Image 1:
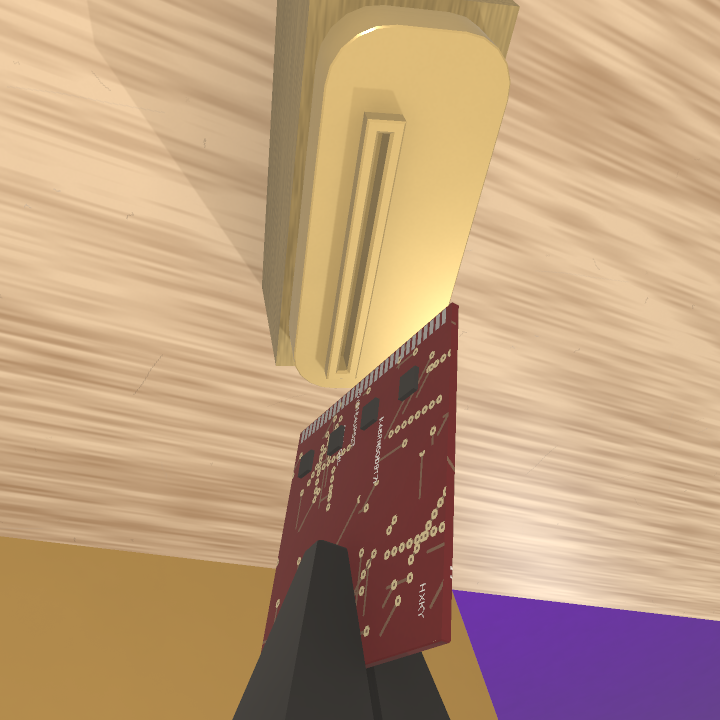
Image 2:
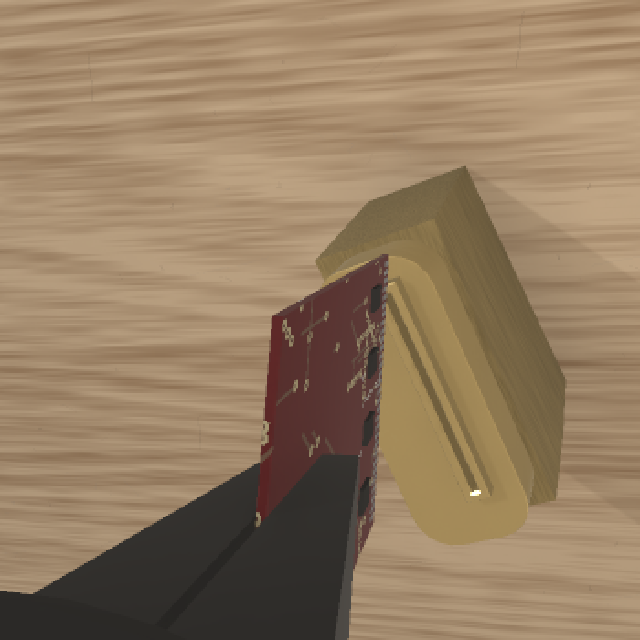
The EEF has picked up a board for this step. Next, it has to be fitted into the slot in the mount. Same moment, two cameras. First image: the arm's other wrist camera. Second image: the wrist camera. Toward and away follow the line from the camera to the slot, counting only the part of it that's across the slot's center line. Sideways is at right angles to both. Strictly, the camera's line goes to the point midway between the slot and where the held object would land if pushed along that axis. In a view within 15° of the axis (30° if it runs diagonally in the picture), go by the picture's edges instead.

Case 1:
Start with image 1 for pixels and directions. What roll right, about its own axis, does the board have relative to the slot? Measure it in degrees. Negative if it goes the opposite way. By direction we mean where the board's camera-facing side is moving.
23
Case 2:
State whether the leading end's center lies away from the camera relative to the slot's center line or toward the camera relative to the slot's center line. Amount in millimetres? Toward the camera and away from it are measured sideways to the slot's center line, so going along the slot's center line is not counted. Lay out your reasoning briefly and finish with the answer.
Image 1: leading end at (368, 377), slot at (361, 268)
Image 2: leading end at (378, 384), slot at (431, 395)
Let g be the gap along the axis, d the offset away from image 1's camera, and s the offset to the right in image 1
s ≈ -5.4 mm
In image 1 it looks 23.3 mm out along the axis: 0.6 g + 0.8 d + 0.02 s = 23.3
In image 2 it looks 3.1 mm out along the axis: 0.66 g - 0.28 d + 0.7 s = 3.1
Solving: g = 17.3 mm, d = 16.3 mm
=> away, 16.3 mm
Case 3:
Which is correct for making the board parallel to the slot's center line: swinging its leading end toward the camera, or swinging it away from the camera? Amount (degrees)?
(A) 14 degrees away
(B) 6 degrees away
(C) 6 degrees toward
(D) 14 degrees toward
B
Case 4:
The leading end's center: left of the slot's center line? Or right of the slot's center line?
left
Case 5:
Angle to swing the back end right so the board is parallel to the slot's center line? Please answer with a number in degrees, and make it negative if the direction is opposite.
18
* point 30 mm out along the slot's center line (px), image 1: (389, 357)
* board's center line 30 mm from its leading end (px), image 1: (354, 500)
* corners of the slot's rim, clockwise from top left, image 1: (379, 136), (390, 137), (347, 370), (338, 370)
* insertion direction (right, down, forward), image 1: [-0.18, -0.67, 0.72]
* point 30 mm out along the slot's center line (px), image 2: (389, 485)
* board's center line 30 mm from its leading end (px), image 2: (338, 442)
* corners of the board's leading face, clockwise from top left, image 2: (382, 258), (388, 258), (374, 517), (367, 516)
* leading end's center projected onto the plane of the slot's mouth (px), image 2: (404, 343)
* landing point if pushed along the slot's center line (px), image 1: (354, 327)
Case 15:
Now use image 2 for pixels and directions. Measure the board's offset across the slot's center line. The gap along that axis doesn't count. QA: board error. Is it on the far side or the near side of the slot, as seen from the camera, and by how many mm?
Near side, 10.3 mm
